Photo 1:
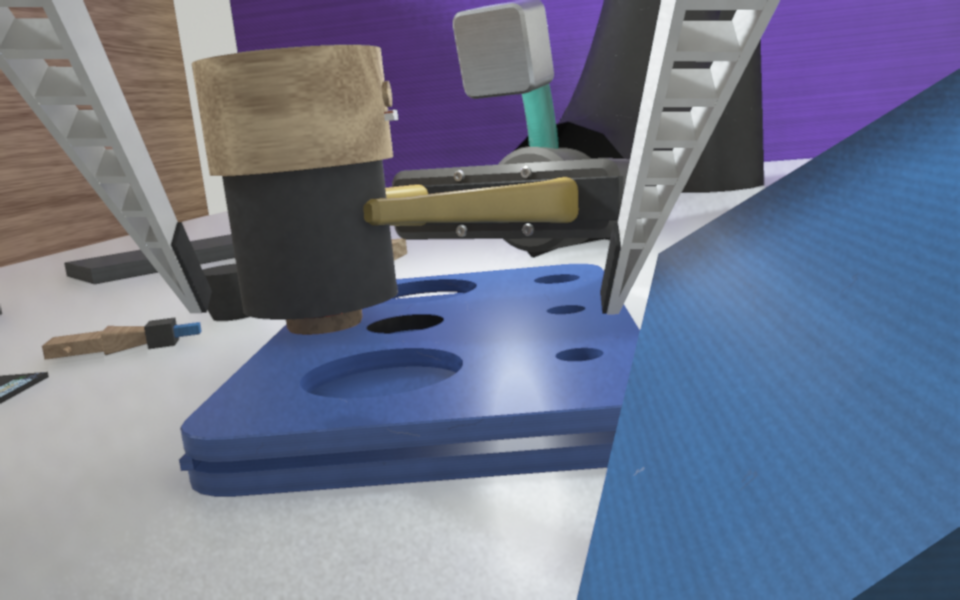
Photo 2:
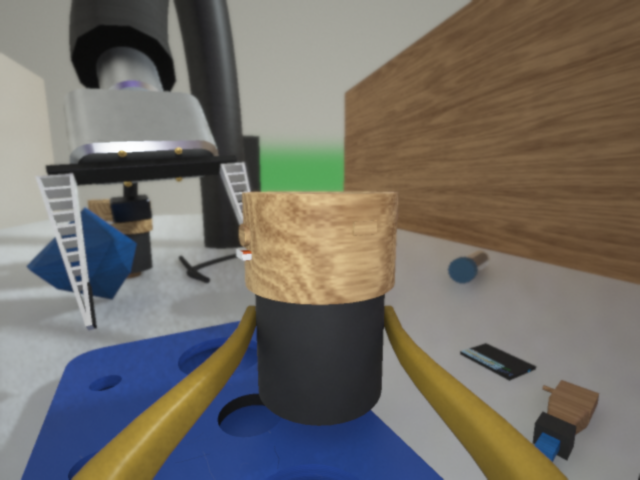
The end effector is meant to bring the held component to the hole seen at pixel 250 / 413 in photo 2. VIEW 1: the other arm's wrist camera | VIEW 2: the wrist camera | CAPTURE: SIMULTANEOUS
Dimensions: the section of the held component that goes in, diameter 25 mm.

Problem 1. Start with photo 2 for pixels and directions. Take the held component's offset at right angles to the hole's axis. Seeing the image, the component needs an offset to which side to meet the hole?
The left

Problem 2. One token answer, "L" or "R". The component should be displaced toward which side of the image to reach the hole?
L

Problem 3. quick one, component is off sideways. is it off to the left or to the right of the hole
to the right

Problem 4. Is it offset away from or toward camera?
Away
